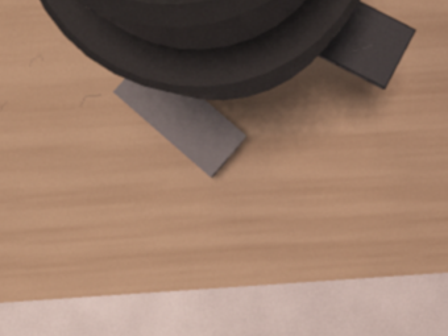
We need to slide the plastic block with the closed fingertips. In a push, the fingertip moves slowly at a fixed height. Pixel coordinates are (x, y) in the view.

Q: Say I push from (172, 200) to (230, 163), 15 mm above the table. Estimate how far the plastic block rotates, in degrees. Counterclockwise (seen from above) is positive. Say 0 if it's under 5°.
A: 20
